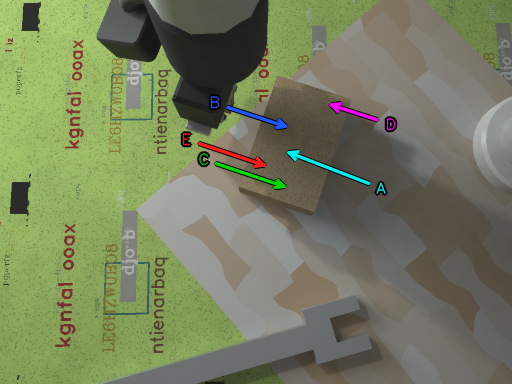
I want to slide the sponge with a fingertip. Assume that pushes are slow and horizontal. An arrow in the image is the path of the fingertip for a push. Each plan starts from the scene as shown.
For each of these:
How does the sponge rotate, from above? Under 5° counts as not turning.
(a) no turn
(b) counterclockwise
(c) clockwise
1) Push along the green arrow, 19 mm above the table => b
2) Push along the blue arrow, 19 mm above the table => c
